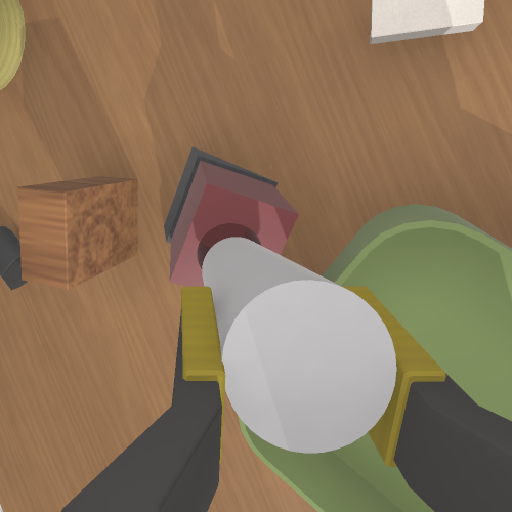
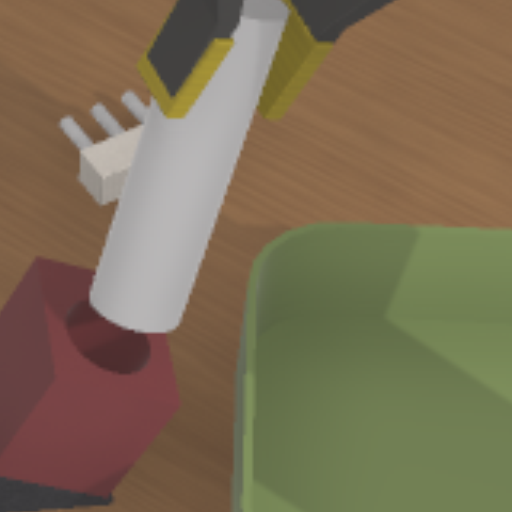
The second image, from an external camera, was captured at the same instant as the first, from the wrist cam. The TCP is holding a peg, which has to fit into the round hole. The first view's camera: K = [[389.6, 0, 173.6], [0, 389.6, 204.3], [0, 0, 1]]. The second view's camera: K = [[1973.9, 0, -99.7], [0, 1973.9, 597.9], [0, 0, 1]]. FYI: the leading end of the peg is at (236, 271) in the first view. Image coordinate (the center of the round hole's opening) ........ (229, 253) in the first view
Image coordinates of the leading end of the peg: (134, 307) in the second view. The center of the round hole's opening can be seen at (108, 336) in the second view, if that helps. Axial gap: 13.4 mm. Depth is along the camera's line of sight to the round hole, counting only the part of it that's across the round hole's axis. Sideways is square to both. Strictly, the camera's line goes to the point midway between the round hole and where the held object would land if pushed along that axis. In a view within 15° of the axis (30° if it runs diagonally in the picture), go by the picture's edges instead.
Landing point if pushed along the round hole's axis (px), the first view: (231, 255)

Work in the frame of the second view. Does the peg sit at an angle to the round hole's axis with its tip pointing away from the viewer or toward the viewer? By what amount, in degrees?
Toward, 10°

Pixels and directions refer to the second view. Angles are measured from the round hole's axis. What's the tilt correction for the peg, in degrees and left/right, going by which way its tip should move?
16° left

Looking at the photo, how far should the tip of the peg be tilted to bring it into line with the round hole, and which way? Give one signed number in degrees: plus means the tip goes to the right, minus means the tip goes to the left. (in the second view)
-16°
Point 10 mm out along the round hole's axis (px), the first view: (232, 264)
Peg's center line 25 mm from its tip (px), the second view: (161, 227)
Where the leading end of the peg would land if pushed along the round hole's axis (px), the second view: (112, 338)

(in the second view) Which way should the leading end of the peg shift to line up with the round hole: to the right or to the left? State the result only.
Left
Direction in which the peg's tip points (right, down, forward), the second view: [-0.22, 0.77, 0.59]
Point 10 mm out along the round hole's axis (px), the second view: (125, 313)
